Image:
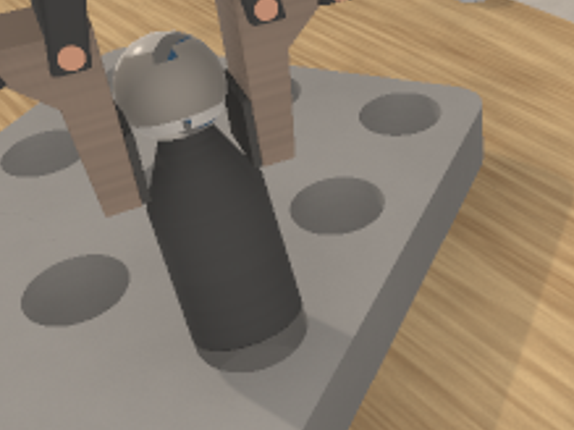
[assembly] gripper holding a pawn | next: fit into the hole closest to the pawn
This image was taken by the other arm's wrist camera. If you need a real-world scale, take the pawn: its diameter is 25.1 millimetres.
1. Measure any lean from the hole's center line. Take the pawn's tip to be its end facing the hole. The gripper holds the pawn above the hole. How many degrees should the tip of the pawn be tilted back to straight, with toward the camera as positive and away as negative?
-17.9°

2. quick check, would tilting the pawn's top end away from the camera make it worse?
yes

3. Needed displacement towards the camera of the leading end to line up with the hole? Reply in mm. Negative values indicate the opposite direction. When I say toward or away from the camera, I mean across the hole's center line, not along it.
-2.1

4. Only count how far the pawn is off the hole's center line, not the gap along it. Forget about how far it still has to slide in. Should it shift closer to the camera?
No
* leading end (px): (248,321)
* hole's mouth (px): (251,329)
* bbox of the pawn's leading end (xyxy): [194, 293, 300, 351]
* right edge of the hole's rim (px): (306,315)
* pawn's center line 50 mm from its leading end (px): (178,109)
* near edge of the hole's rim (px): (260,370)
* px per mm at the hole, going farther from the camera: 3.1
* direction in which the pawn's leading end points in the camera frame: [0.23, 0.93, 0.29]
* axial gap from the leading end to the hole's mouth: 4.8 mm
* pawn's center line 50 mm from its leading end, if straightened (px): (207,130)
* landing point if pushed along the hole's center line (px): (251,336)
